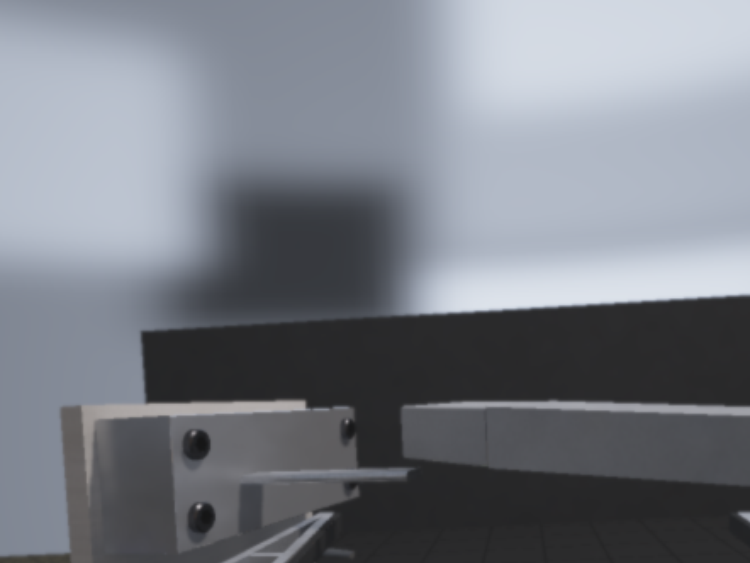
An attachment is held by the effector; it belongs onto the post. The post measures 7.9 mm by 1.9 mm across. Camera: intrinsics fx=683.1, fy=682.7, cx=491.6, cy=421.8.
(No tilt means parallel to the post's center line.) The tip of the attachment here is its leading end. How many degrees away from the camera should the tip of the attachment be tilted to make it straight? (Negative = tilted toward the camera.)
-32.3°
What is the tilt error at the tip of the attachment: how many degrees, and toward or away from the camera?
32.3° away from the camera
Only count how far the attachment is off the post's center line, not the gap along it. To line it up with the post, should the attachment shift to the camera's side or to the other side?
the other side
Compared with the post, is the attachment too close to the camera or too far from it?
Too close
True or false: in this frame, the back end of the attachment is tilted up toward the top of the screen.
False
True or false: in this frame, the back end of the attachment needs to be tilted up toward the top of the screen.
True
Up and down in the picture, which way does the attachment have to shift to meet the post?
Down
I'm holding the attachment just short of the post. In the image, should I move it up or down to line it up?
down
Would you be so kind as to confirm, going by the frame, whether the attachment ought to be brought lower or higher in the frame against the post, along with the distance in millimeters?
Lower, 8 mm
